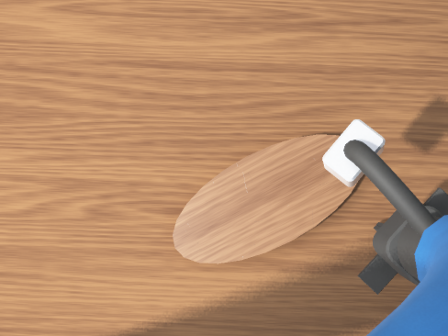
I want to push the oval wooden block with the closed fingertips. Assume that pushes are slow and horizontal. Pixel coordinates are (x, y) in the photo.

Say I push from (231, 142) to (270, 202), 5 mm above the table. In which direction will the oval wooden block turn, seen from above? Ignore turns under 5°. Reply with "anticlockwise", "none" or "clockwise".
none
